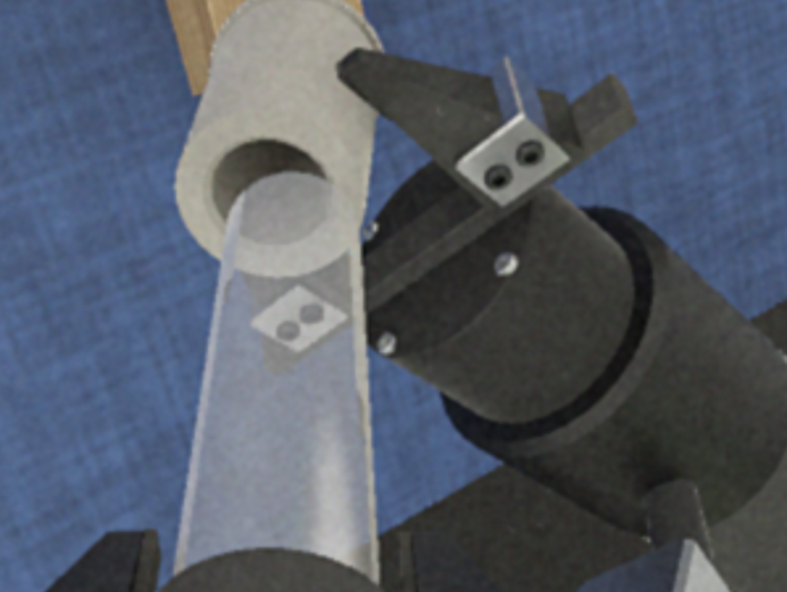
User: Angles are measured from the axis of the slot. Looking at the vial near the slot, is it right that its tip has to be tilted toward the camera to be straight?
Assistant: Yes
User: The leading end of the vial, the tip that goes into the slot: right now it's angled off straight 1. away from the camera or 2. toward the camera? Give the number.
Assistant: 1
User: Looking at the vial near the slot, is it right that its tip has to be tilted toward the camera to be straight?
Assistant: Yes
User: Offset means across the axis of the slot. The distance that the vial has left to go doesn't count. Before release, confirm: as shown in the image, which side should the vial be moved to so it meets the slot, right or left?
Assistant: Left
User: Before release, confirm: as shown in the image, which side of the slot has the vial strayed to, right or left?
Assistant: Right
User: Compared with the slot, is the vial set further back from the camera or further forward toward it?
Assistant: Further forward
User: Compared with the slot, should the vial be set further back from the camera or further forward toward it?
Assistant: Further back
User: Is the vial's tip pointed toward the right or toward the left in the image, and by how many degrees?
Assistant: Toward the left, 4°
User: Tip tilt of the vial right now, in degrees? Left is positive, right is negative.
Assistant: +4°
